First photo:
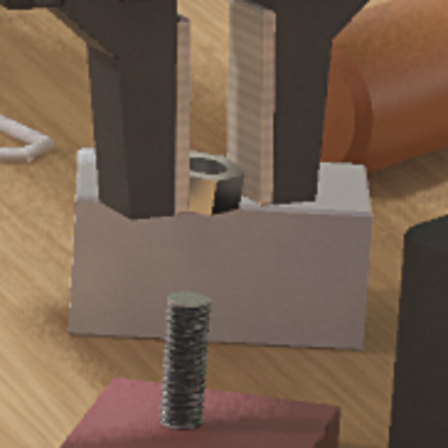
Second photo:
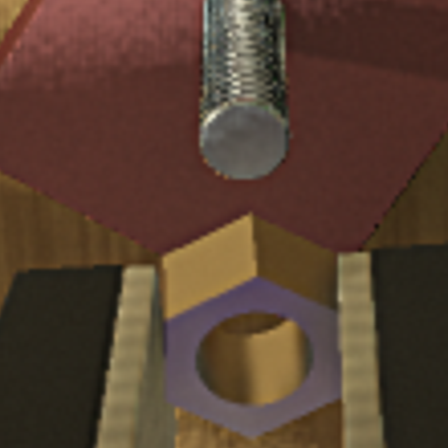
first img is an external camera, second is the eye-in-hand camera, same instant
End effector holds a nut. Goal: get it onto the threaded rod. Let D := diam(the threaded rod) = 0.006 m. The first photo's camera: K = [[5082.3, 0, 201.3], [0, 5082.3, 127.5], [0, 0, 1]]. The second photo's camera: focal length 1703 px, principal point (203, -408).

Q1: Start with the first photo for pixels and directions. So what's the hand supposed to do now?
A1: Swing the nut's back end 5 degrees to the left and 3 degrees further from the camera, pivoting on its leading end. Move the nut 0.8 mm further from the camera. Then slide it straight on.
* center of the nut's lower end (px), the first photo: (197, 202)
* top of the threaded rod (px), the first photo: (189, 298)
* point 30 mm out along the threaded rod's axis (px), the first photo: (203, 78)
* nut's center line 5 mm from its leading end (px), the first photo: (203, 166)
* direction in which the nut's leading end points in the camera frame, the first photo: [-0.14, 0.94, 0.32]
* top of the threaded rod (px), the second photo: (244, 142)
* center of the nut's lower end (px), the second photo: (247, 290)
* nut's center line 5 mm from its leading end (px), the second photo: (254, 357)
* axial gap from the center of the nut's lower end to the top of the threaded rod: 13.4 mm
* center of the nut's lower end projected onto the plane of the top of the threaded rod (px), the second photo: (245, 153)
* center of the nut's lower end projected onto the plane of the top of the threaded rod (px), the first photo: (191, 300)
